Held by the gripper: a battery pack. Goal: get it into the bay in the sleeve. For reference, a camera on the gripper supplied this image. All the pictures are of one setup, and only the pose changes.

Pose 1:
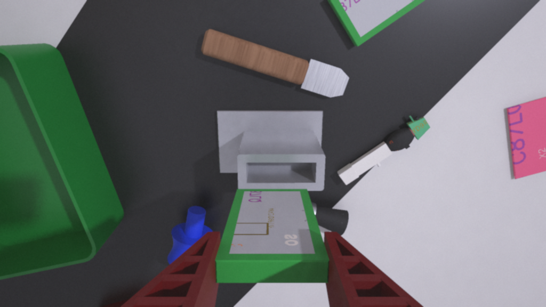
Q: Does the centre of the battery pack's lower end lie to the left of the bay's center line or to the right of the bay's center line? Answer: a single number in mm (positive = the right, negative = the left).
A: -5.9

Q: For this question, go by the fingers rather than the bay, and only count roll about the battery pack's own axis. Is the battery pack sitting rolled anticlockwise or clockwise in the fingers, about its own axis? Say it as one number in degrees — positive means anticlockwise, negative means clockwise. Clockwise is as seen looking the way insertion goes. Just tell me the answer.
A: 0.0

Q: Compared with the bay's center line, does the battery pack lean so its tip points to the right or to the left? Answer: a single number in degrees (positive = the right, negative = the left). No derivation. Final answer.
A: 0.1

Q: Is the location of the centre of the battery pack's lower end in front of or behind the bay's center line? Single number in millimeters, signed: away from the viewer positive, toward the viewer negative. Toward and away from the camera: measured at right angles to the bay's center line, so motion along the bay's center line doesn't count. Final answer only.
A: 2.4

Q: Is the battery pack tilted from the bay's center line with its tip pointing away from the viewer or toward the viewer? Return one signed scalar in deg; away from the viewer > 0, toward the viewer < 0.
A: 6.7

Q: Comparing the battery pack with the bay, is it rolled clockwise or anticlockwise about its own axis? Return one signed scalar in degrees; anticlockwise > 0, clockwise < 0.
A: 0.0

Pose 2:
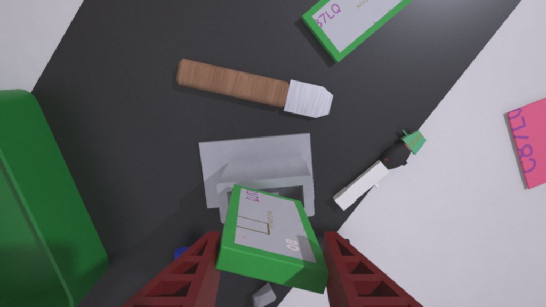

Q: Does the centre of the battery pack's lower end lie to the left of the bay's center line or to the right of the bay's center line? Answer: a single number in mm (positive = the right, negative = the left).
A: -0.2

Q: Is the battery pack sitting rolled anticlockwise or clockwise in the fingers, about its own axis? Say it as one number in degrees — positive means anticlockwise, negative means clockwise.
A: -15.9

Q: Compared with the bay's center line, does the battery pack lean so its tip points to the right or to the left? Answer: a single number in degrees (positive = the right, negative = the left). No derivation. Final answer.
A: -2.8

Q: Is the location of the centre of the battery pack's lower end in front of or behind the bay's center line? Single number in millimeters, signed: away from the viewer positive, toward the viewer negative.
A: -2.2

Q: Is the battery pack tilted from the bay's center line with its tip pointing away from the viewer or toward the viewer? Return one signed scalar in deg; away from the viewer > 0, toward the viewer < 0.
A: 1.9

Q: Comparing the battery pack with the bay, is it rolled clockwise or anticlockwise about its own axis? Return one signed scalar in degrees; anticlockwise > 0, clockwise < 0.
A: -21.1
